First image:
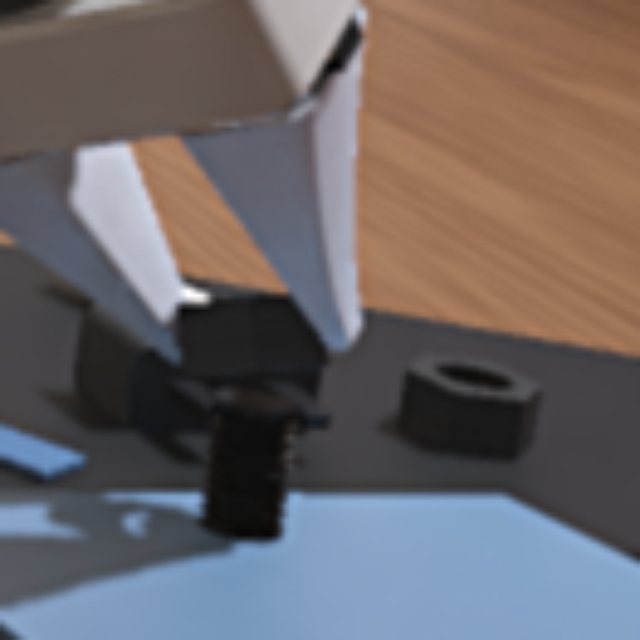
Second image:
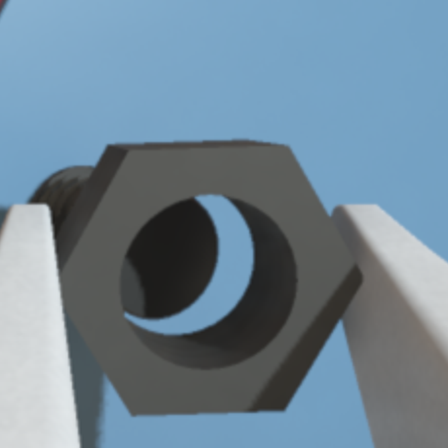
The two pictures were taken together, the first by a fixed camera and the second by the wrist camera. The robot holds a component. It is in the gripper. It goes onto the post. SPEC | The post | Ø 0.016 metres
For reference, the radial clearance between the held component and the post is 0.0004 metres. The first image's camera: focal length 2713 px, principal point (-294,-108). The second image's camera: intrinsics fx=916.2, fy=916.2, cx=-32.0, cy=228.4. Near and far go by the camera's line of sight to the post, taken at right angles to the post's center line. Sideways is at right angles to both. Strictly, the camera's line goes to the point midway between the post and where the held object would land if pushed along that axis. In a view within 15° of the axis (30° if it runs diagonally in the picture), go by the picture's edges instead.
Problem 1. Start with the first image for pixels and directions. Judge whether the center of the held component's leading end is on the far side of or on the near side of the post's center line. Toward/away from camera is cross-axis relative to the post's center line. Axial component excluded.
Far side
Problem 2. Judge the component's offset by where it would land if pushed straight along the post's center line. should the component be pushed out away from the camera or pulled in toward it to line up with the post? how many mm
pulled in toward the camera, 1.1 mm
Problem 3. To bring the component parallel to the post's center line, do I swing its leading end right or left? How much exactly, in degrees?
Left, 14 degrees
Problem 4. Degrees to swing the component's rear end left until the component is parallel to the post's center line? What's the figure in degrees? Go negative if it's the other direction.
-14
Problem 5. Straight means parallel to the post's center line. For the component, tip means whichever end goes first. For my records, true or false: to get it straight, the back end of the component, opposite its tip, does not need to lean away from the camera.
True
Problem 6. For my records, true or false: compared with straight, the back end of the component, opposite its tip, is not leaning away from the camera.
False
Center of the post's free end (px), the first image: (255,399)
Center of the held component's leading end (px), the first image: (256,373)
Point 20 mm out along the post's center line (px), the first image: (268,289)
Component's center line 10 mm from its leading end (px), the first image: (249,317)
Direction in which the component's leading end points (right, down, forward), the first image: [0.08, 0.98, -0.19]
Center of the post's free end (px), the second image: (162,256)
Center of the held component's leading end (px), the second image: (176,259)
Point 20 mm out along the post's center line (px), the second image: (269,301)
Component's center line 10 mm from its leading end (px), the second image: (199,276)
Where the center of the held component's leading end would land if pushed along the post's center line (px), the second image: (156,250)
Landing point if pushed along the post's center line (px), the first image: (253,397)
